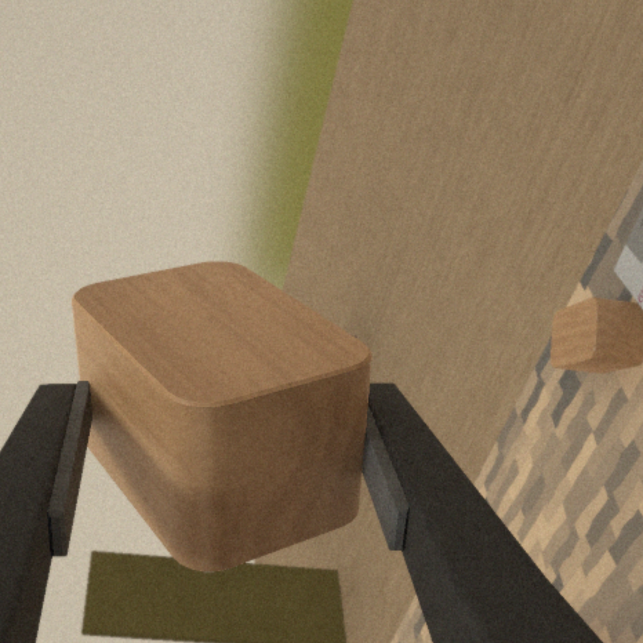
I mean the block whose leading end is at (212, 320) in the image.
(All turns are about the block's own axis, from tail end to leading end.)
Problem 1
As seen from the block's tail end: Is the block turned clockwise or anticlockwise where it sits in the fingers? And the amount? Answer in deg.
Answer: Clockwise, 26.0°
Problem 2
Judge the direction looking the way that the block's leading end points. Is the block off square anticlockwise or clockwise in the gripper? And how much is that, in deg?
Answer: Clockwise, 26.0°
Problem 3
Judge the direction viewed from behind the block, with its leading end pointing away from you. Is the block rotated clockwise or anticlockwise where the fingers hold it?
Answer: Clockwise
